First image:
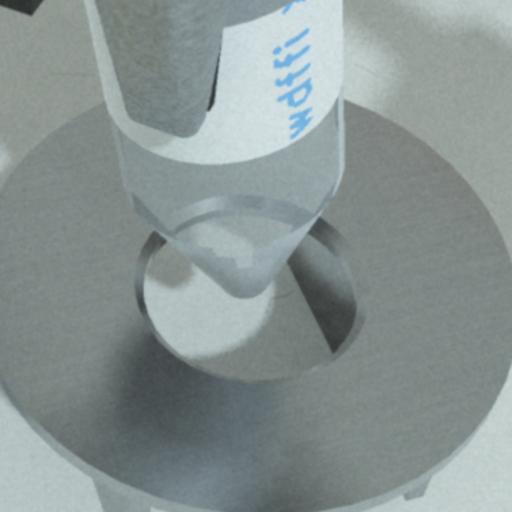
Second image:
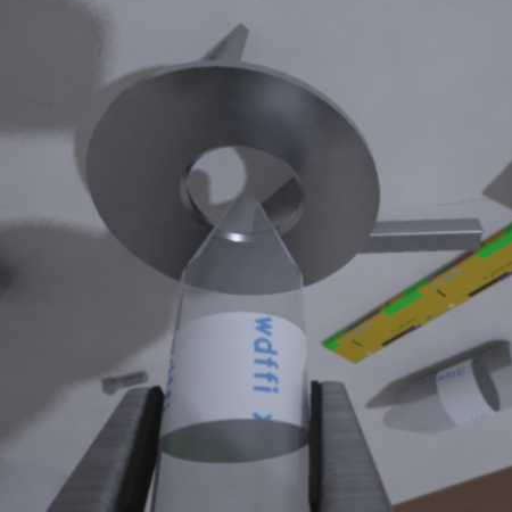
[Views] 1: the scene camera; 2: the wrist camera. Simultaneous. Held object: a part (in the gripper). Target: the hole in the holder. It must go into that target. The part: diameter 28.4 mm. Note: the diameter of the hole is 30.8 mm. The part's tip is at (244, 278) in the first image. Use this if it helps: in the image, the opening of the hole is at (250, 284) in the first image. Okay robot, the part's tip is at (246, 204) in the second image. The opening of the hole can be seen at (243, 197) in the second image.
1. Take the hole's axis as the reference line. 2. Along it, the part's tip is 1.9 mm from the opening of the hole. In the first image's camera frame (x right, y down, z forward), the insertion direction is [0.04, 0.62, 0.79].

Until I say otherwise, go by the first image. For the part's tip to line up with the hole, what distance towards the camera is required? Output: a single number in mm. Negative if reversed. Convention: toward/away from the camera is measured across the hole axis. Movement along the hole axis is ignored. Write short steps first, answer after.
The first image: tip at (244, 278), hole at (250, 284)
The second image: tip at (246, 204), hole at (243, 197)
Let g be the gap along the axis, d the offset away from the first image's camera, and s the offset to the right in the first image
s ≈ -0.9 mm
In the first image it looks 0.6 mm out along the axis: 0.6 g + 0.8 d = 0.6
In the second image it looks 1.0 mm across the axis (right is positive): -0.86 d - 0.51 s = 1.0
Solving: g = 1.8 mm, d = -0.6 mm
=> -0.6

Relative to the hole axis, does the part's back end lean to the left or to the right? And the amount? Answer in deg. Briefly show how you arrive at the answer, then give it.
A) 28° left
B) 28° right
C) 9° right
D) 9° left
Tip at (244, 278)
30 mm back along its center line: (228, 138)
If it were straight, that would be at (268, 138)
The difference has a component of 38.8 px to the left
At about 8.01 px/mm, that's 38.8 / 8.01 = 4.8 mm
Its back end leans asin(4.8 / 30) = 9° that way, so its tip points to the right
=> D
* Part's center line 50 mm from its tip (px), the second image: (239, 382)
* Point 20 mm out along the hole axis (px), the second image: (233, 249)
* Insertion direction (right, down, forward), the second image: [-0.03, -0.69, 0.73]
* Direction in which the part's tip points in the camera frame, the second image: [-0.10, -0.79, 0.61]
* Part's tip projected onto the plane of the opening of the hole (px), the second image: (247, 199)
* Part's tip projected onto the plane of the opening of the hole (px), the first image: (243, 286)
